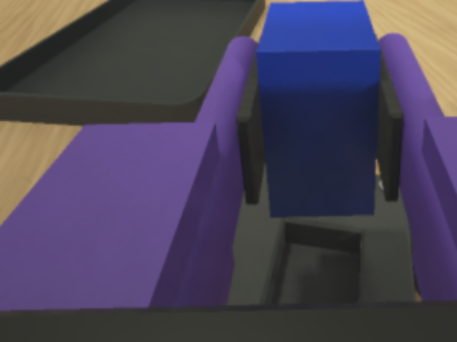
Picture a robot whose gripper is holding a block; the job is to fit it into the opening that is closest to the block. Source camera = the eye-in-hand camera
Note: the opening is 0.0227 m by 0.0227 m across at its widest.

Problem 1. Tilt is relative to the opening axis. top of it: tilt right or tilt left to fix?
right
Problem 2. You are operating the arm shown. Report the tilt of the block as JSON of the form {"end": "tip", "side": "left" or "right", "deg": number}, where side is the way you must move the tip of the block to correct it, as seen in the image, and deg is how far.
{"end": "tip", "side": "left", "deg": 2}
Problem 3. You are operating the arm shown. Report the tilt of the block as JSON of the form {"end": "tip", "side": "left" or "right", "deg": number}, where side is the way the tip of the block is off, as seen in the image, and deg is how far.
{"end": "tip", "side": "right", "deg": 2}
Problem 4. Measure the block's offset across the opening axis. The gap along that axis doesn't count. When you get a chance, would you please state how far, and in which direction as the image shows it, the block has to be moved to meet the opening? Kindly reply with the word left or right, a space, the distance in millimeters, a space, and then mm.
left 1 mm
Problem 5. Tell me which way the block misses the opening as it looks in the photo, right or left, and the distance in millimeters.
Right, 1 millimeter
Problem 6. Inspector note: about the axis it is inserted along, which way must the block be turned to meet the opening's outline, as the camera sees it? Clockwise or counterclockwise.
clockwise
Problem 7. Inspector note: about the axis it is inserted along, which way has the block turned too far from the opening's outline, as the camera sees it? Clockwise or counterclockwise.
counterclockwise
